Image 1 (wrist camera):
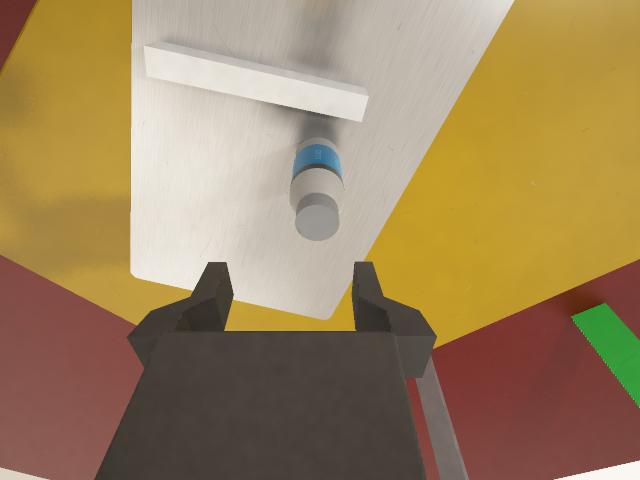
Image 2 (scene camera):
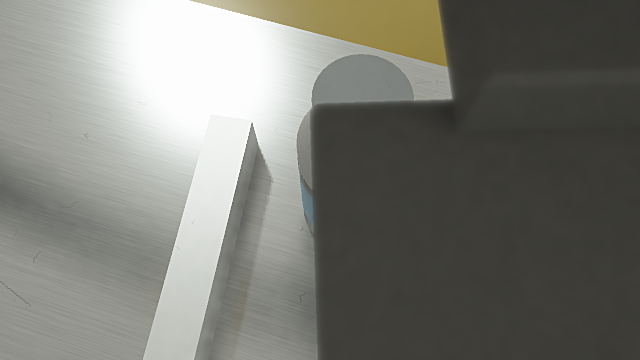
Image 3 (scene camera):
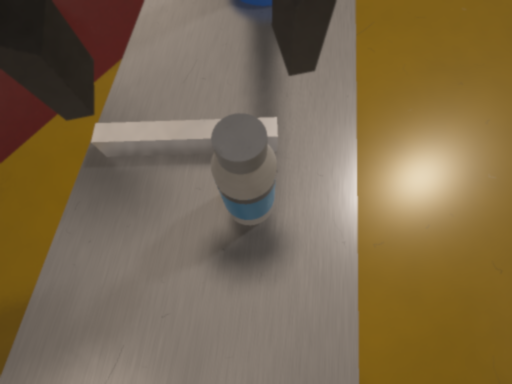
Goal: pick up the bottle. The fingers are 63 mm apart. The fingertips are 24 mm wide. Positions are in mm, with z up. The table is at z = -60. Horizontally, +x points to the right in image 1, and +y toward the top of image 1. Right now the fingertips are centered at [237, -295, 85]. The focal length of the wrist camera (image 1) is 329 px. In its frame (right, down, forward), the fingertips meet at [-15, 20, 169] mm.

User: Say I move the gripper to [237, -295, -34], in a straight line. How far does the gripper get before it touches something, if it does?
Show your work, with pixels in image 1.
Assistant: Path of the gripper's tip: [291, 279] to [300, 173]
Height above the table: 145 mm to 26 mm
After 76 mm, a finger hits the bottle at [344, 201].
Answer: About 76 mm
